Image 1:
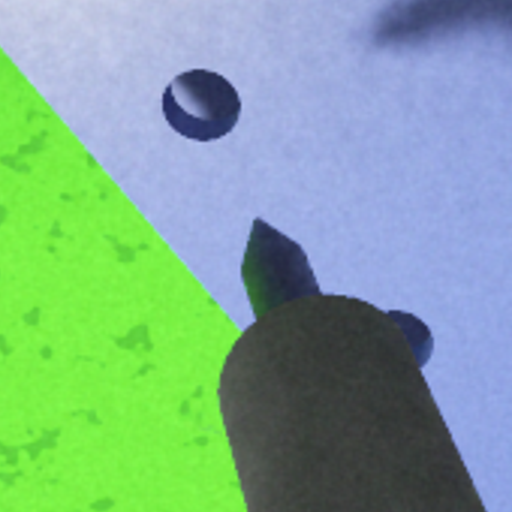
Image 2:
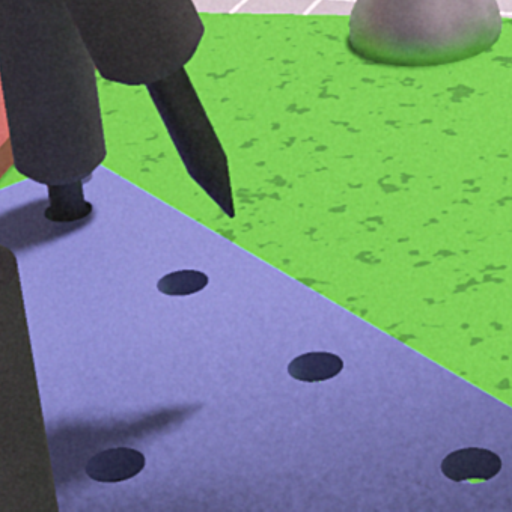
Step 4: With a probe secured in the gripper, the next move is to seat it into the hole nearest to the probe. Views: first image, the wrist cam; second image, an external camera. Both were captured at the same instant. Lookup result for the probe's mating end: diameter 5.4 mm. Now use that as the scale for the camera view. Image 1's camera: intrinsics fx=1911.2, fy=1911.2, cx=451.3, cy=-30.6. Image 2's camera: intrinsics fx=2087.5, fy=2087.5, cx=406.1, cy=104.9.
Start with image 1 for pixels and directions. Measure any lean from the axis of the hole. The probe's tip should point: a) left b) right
b
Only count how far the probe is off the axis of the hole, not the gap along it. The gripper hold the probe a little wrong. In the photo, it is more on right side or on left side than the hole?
Right side
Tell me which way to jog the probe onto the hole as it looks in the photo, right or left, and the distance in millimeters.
Left, 8.0 millimeters
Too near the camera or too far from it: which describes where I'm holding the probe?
Too near the camera.
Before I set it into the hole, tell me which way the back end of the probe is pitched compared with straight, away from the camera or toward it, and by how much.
Toward the camera by 7°
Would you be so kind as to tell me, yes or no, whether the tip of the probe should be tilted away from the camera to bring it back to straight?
No
